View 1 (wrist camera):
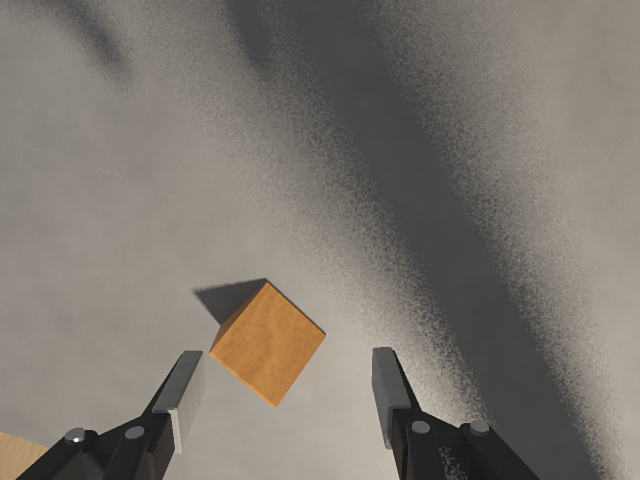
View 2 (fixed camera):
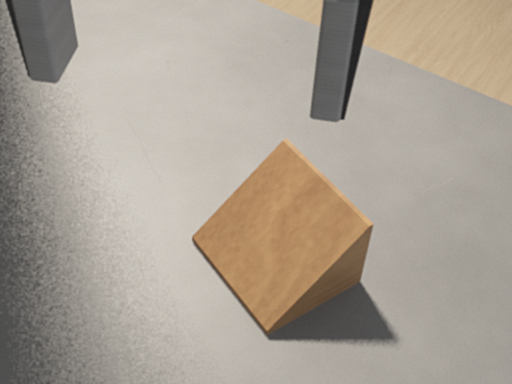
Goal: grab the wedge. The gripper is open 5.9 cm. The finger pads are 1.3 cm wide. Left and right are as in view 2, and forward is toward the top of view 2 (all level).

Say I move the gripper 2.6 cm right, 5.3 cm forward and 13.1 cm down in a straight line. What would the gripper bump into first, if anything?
The wedge
